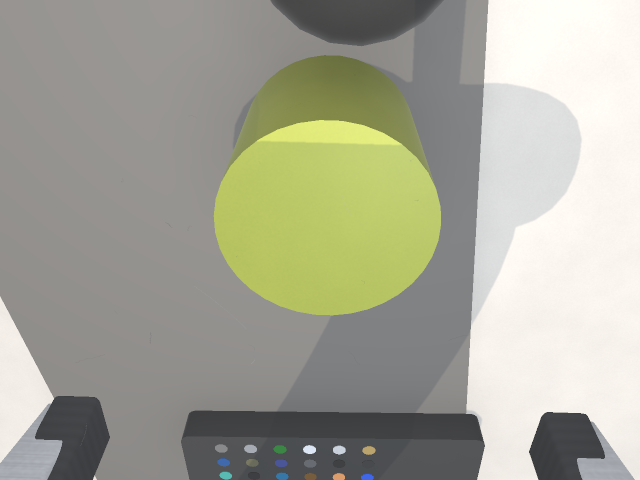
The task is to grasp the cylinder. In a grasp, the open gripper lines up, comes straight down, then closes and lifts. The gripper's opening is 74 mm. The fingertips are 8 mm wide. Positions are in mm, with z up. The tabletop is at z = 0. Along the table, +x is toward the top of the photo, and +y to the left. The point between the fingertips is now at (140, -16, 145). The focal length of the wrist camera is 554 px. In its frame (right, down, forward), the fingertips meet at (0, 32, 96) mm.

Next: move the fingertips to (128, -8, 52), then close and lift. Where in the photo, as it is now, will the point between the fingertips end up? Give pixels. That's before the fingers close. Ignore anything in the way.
(301, 213)

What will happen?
A finger hits the cylinder on the way in.

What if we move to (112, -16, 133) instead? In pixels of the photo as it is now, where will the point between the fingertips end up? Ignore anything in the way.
(320, 462)
